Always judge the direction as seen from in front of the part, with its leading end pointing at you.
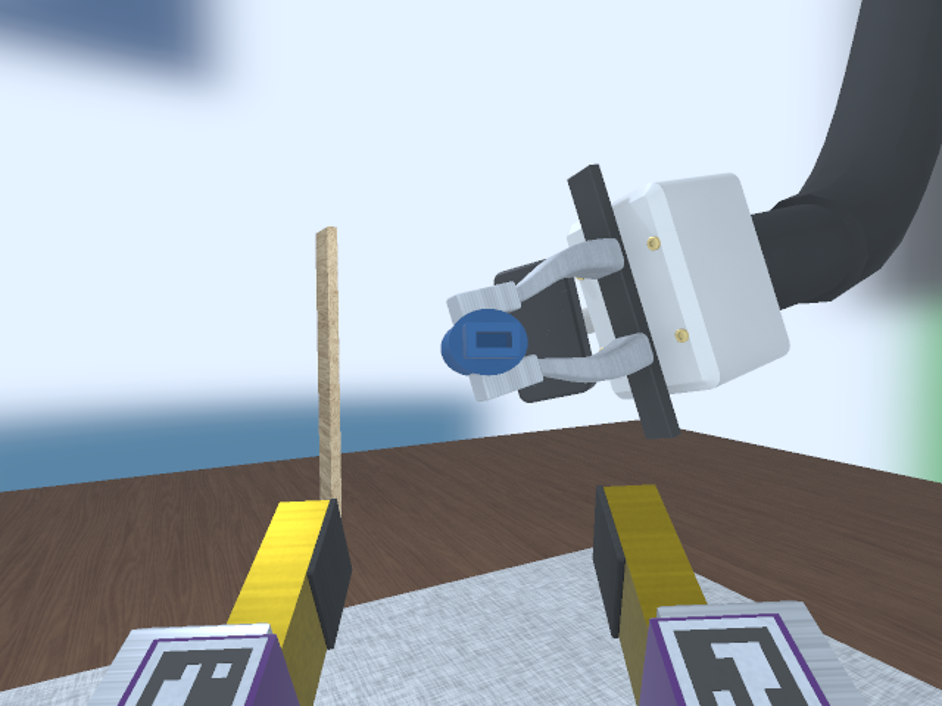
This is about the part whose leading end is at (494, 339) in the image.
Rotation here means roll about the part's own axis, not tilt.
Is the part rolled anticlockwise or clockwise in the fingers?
Clockwise
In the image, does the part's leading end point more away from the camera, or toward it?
Toward
